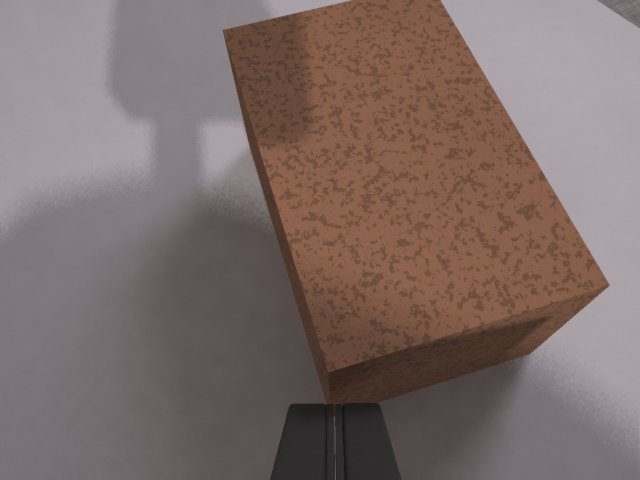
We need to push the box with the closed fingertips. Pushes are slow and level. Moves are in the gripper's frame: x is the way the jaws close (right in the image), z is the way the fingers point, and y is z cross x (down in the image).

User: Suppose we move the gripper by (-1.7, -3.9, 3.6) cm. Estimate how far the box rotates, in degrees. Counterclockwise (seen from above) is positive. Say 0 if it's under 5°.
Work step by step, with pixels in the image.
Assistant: The push goes from (334, 422) to (266, 213).
In the image, it goes mostly up.
The center of mass is at (380, 196). Projected to the push's height, it's at (384, 174).
The push's line passes left of the center of mass.
Pushing up, left of the center of mass, turns it clockwise.
Answer: -28
